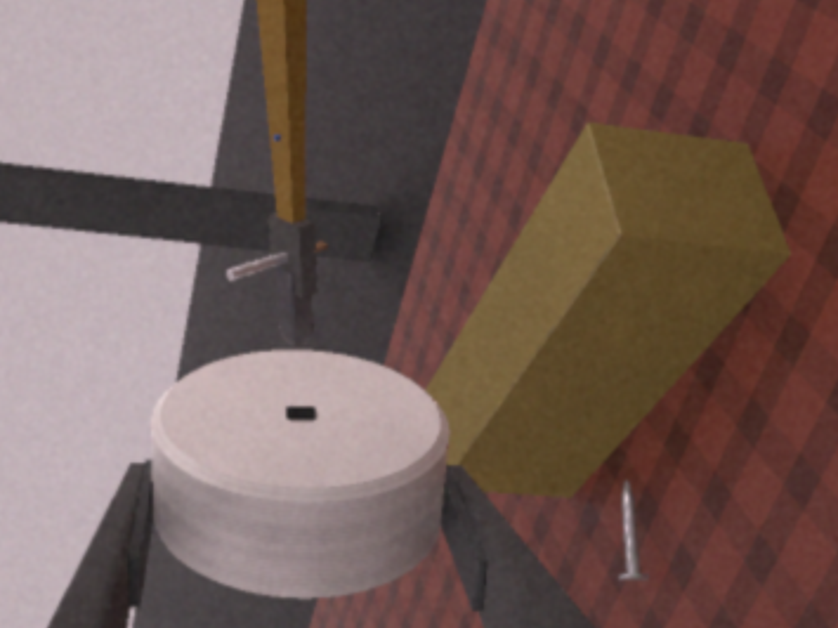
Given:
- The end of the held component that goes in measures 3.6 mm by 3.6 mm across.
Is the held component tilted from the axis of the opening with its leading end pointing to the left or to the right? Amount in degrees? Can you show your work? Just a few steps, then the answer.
Leading end at (296, 342)
30 mm back along its center line: (287, 123)
If it were straight, that would be at (304, 123)
The difference has a component of 17.6 px to the left
At about 8.15 px/mm, that's 17.6 / 8.15 = 2.2 mm
Its tail end leans asin(2.2 / 30) = 4° that way, so its leading end points to the right
=> 4° right

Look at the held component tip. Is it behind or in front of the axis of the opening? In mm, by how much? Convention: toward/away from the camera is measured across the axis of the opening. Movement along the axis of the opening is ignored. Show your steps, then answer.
Leading end at (296, 342), opening at (301, 413)
Gap along the axis ≈ 11.0 mm
Pushed straight in, it lands at (294, 414)
Its miss has a component of 1.6 px toward the viewer
Scale that way ≈ 3.54 px/mm
Offset = 1.6 / 3.54 = 0.5 mm
=> 0.5 mm in front

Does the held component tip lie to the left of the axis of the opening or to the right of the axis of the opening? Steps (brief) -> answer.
Leading end at (296, 342), opening at (301, 413)
Gap along the axis ≈ 11.0 mm
Pushed straight in, it lands at (294, 414)
Its miss has a component of 6.8 px to the left
Scale that way ≈ 7.24 px/mm
Offset = 6.8 / 7.24 = 0.9 mm
=> left

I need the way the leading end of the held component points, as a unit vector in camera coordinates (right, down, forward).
[0.06, 0.89, 0.45]
